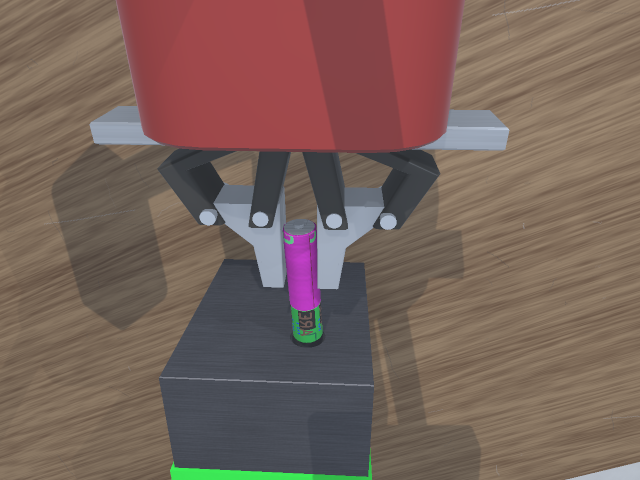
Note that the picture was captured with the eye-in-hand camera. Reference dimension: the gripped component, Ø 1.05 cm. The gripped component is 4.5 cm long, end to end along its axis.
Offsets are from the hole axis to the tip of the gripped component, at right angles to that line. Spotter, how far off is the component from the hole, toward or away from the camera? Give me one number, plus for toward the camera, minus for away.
-1 mm
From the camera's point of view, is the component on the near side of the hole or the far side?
The far side.
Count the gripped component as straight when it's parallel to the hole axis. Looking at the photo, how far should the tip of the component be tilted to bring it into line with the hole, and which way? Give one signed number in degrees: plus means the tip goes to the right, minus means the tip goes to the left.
-3°
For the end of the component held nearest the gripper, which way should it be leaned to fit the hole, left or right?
right
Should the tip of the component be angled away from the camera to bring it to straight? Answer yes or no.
no
